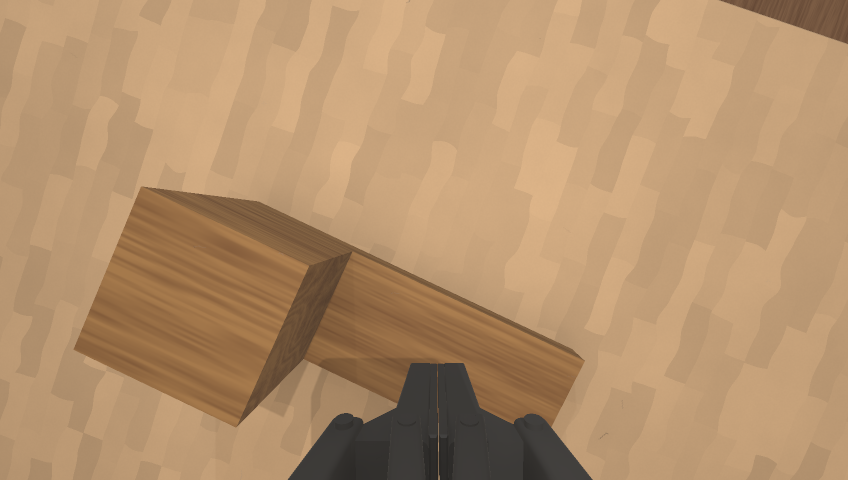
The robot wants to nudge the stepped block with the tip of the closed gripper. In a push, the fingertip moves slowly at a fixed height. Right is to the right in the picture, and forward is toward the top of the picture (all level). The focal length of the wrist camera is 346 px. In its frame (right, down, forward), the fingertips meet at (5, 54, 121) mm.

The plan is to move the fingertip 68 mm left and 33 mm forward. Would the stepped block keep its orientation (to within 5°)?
Yes

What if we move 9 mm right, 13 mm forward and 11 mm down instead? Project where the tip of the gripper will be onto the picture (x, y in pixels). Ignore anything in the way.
(461, 346)

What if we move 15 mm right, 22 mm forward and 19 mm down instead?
(476, 318)

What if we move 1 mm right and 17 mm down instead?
(439, 374)

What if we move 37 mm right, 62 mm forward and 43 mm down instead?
(517, 218)

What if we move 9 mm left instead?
(412, 394)

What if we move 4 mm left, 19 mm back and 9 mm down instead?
(426, 432)
